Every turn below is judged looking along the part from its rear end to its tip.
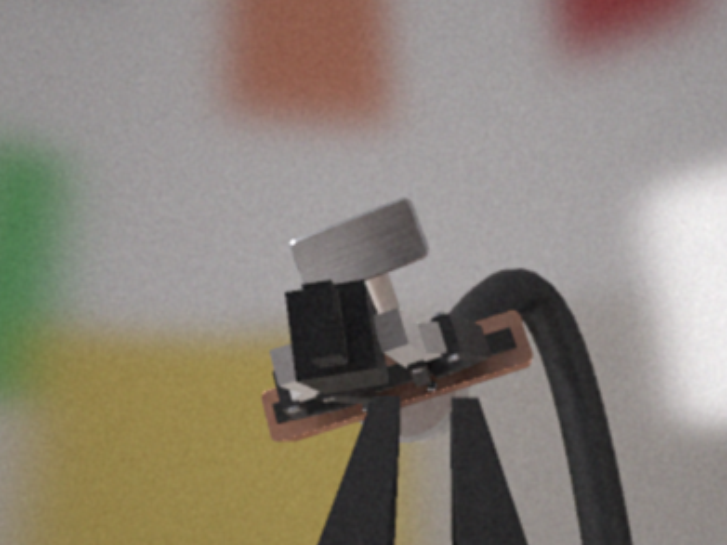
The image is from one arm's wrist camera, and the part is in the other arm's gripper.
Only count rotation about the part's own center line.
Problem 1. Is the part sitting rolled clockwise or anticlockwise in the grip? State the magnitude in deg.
8° anticlockwise
